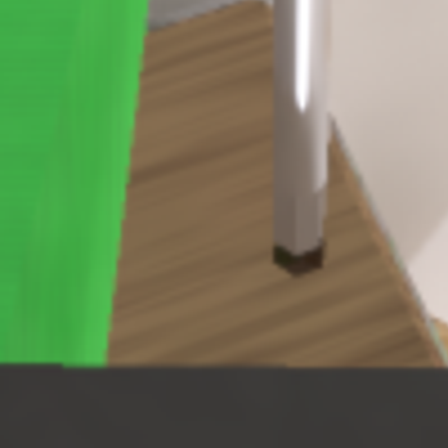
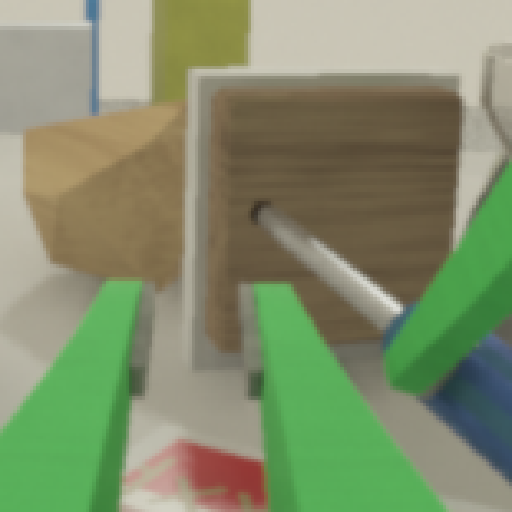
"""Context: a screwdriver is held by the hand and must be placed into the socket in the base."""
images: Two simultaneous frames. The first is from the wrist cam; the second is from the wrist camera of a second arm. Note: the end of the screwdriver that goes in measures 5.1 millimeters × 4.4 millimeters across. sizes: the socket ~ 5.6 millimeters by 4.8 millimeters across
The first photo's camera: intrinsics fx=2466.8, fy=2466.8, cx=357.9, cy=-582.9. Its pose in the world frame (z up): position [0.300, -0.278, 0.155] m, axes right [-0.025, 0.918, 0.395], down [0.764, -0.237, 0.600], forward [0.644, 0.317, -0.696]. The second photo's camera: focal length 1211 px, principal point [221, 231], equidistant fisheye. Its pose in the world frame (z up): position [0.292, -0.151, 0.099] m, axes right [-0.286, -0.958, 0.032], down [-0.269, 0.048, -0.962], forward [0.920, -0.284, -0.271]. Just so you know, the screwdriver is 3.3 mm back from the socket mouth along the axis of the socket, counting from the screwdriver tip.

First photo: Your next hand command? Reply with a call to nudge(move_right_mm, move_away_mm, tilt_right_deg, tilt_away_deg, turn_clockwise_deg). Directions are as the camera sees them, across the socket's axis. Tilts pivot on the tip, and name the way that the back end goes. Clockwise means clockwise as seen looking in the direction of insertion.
nudge(0.1, 0.1, 0, 0, 0)

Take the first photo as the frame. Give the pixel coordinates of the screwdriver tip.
[298, 233]

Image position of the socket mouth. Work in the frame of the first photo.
[299, 251]

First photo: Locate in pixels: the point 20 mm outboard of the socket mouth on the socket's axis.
[301, 130]

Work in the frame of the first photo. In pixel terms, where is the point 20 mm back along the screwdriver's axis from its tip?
[300, 109]

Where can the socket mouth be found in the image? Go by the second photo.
[262, 213]

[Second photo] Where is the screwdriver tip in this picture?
[267, 217]

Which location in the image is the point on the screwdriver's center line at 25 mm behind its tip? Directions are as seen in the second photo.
[312, 253]

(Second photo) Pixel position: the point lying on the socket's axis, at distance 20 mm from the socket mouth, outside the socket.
[296, 240]

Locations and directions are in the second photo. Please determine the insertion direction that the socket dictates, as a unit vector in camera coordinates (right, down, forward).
[-0.29, -0.27, 0.92]

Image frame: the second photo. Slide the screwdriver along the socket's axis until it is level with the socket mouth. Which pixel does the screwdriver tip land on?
[262, 213]

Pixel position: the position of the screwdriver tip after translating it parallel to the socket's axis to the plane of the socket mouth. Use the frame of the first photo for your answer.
[298, 252]
